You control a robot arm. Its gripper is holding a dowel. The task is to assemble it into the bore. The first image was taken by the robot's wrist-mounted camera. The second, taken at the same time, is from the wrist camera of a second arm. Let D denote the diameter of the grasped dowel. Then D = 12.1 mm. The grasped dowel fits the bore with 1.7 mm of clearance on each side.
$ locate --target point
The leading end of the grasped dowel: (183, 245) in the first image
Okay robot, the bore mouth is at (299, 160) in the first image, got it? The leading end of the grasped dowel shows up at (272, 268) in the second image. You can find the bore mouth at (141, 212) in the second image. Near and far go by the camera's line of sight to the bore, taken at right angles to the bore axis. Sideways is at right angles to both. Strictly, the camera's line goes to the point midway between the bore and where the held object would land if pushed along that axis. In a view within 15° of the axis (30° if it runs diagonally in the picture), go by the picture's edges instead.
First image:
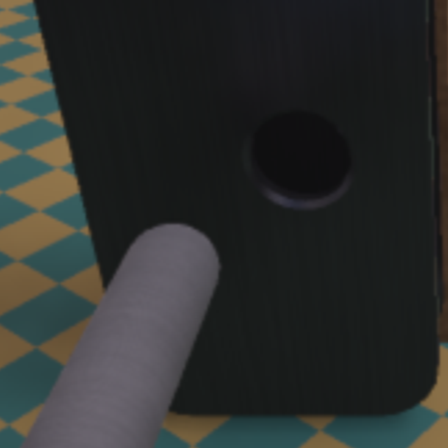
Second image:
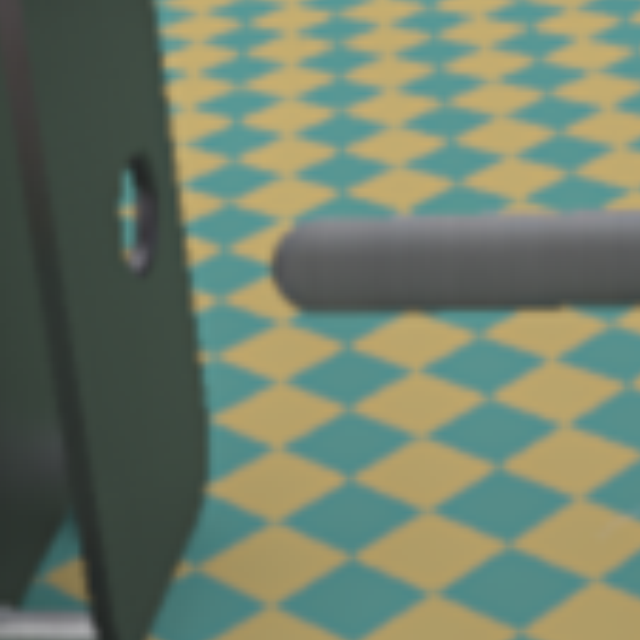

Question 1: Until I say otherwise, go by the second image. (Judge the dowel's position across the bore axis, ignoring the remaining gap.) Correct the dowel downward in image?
No
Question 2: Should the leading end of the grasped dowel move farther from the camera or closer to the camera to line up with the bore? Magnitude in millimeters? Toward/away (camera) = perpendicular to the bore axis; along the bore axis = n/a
11 mm farther
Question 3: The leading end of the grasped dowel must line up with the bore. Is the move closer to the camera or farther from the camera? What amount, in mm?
11 mm farther
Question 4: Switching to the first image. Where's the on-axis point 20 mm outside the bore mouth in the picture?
(274, 230)
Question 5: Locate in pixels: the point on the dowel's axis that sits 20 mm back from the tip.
(141, 336)
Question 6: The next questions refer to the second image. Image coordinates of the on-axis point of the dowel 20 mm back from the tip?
(430, 264)
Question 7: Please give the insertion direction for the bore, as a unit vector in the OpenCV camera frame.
[-0.95, 0.01, 0.31]
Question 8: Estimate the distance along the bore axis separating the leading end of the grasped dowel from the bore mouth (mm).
20
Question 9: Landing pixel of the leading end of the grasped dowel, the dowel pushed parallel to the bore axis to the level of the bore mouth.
(119, 270)
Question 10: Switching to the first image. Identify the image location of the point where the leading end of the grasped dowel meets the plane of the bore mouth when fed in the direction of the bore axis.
(218, 174)
